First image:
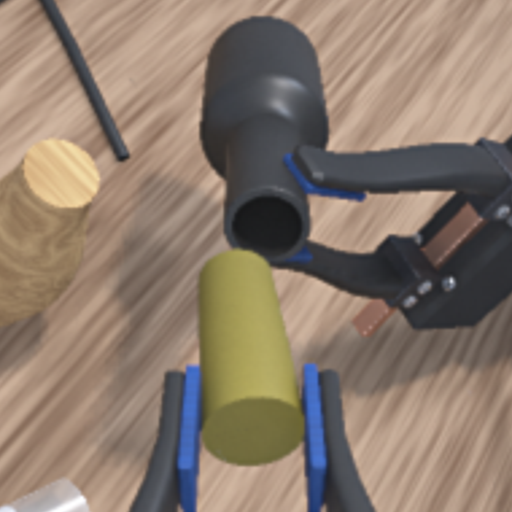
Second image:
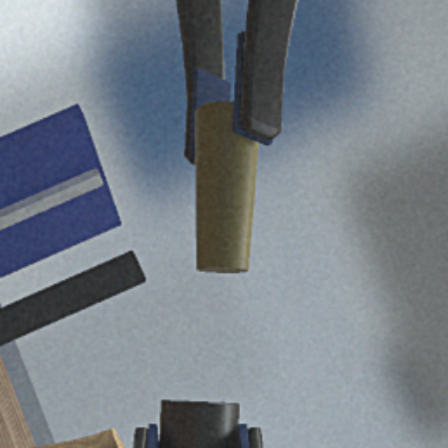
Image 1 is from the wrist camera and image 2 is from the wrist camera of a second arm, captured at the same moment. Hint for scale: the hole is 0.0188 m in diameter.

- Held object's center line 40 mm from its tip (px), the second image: [227, 130]
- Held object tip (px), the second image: [222, 270]
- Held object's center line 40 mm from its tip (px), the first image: [252, 415]
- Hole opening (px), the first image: [267, 227]
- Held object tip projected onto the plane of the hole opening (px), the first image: [237, 188]
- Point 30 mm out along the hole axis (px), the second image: [205, 298]
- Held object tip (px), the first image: [235, 279]
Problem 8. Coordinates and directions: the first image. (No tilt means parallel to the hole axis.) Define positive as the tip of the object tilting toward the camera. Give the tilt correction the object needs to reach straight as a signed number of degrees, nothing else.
-5
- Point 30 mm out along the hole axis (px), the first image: [269, 293]
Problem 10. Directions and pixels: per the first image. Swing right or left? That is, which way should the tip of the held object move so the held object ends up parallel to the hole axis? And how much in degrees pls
Right, 5 degrees
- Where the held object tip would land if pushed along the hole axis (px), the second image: [215, 402]
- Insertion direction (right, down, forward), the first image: [-0.02, -0.65, 0.76]
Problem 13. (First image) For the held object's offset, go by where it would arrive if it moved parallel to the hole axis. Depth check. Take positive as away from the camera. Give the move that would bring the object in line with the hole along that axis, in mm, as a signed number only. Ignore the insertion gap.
+11.3
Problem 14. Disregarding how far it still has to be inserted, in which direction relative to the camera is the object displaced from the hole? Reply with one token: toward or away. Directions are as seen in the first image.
toward
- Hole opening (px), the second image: [200, 401]
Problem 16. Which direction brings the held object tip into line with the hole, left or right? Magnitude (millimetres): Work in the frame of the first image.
Right, 7.7 mm
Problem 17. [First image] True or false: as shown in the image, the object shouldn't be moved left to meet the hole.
True
